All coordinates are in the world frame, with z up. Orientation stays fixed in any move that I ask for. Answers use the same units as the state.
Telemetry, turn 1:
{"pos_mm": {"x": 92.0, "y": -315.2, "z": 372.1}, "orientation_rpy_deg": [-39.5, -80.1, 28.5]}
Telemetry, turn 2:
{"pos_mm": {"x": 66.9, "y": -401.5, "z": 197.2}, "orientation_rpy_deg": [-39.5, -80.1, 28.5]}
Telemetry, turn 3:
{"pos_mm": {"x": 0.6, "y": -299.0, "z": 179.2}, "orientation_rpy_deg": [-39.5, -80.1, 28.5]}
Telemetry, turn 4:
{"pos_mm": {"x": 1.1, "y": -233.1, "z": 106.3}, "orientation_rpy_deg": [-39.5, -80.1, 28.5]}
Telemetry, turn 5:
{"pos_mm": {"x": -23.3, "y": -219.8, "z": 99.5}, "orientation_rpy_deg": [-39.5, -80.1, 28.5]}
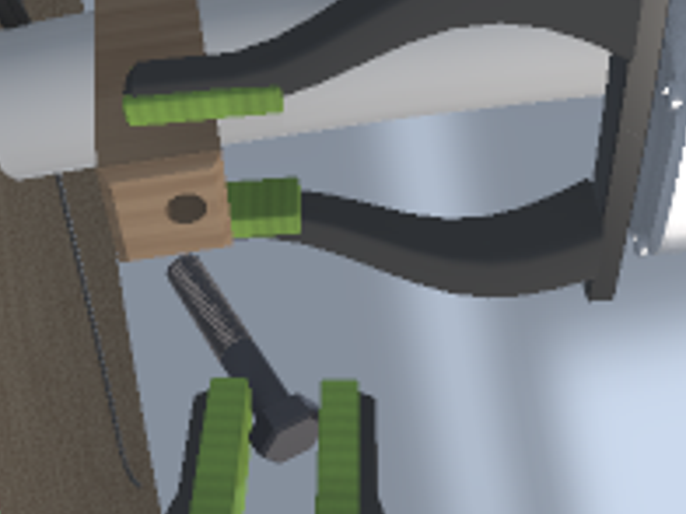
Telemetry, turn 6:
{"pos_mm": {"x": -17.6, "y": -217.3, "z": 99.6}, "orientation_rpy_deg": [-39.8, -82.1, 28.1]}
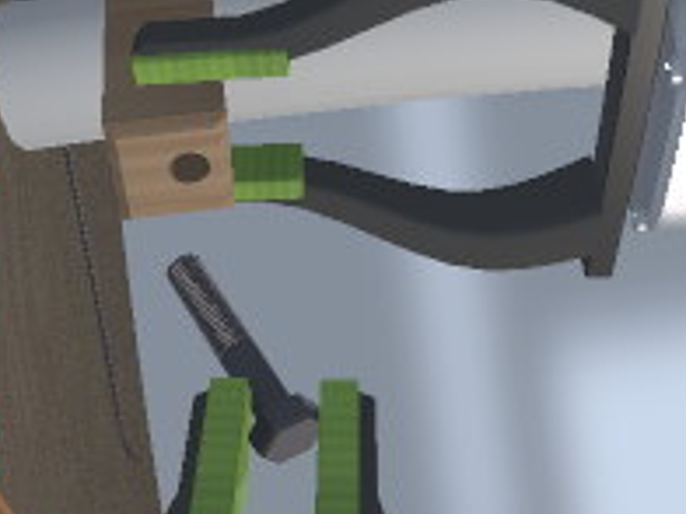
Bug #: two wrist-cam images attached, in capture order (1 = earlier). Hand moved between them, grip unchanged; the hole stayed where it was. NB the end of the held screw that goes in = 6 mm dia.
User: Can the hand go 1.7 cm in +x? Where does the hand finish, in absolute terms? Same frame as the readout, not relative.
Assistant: {"x": -0.6, "y": -217.3, "z": 99.6}
